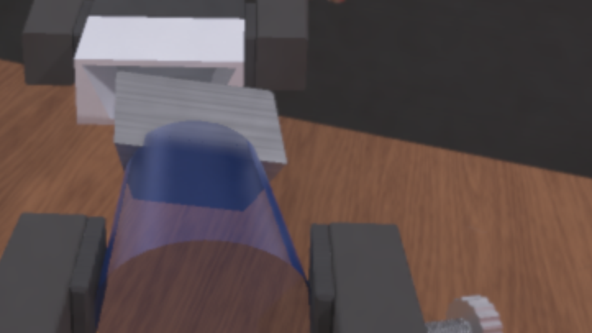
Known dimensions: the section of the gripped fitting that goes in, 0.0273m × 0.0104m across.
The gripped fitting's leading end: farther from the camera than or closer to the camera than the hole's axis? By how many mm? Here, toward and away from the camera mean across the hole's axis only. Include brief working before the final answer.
Tip at [189, 104], hole at [159, 93]
Gap along the axis ≈ 11.0 mm
Pushed straight in, it lands at [192, 74]
Its miss has a component of 22.9 px closer to the camera
Scale that way ≈ 4.83 px/mm
Offset = 22.9 / 4.83 = 4.7 mm
Final answer: closer, 4.7 mm
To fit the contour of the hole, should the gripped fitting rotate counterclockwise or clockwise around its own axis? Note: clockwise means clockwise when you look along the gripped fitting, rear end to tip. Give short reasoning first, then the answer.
Across its tip, its midline runs from [117, 95] to [259, 113]
Matched to the hole, that would run from [117, 106] to [261, 102]
So it's rolled about 11° clockwise
Final answer: counterclockwise
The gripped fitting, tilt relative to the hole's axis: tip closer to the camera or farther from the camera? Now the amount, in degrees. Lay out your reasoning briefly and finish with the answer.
If it were straight, the gripped fitting would be seen about 30° from end-on
It's seen about 35° from end-on
Its rear end leans 35 - 30 = 5° farther from the camera, so its tip points closer to the camera
Final answer: closer, 5°
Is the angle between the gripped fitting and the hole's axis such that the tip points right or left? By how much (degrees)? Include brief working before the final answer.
Tip at [189, 104]
30 mm back along its center line: [198, 222]
If it were straight, that would be at [178, 206]
The difference has a component of 22.3 px right
At about 6.76 px/mm, that's 22.3 / 6.76 = 3.3 mm
Its rear end leans asin(3.3 / 30) = 6° that way, so its tip points left
Final answer: left, 6°
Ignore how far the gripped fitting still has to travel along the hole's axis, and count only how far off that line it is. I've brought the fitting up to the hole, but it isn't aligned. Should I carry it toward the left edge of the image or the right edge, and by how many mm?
The left edge, 5.6 mm
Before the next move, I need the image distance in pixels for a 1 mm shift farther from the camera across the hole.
4.8
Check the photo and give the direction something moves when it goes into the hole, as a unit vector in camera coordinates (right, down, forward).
[0.03, -0.34, 0.94]
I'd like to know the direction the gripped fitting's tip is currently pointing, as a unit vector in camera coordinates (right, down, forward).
[-0.07, -0.43, 0.90]
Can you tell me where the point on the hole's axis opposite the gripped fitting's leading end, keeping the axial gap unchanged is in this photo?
[154, 123]
